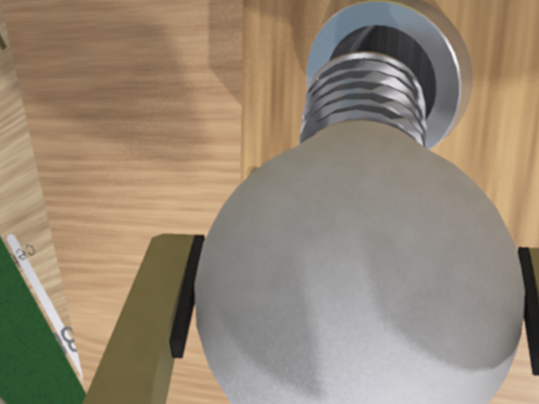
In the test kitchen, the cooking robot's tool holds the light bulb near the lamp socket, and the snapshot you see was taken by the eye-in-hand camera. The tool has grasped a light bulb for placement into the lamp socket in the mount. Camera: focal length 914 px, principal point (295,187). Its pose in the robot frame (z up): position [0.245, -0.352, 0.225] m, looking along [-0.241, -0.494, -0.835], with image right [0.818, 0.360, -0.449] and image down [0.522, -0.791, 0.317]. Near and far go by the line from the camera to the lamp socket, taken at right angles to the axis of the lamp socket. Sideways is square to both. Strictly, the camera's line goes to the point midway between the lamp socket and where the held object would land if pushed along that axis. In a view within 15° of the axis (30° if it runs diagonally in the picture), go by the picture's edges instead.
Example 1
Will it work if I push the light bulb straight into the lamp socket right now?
No. Tilt the light bulb's rear end 28° toward the top of the picture and 7° to the far side, pivoting on its leading end. Move the light bulb 1 mm toward the top of the picture. Then slide it straight in.
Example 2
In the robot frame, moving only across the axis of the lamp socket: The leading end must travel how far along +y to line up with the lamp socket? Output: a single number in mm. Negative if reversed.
1
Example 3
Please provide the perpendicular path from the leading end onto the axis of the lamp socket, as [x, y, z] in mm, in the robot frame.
[-0.9, 0.8, 0.0]
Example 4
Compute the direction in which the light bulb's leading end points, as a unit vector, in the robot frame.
[-0.45, 0.15, -0.88]
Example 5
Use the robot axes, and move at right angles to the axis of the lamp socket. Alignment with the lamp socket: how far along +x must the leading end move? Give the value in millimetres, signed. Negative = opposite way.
-1
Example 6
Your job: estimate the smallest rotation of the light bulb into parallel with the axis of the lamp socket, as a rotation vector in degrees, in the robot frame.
[-9, -27, 0]
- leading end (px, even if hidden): (364,99)
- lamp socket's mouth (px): (379,83)
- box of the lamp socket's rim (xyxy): [326, 25, 436, 140]
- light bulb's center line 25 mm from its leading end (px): (361,172)
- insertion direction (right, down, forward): [0.45, -0.32, 0.84]
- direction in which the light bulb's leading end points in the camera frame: [0.08, -0.64, 0.77]
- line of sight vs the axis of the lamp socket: 25°
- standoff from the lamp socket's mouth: 10 mm
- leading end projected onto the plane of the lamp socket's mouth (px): (381,88)
